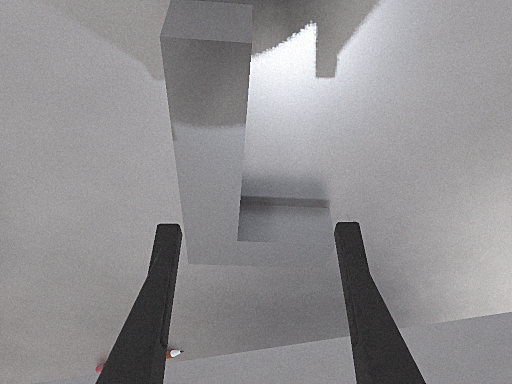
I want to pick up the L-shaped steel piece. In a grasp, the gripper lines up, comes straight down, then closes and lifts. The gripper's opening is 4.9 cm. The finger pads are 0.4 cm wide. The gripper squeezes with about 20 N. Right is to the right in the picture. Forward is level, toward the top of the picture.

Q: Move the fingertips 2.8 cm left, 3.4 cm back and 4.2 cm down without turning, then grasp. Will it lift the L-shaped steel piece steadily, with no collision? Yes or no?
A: Yes
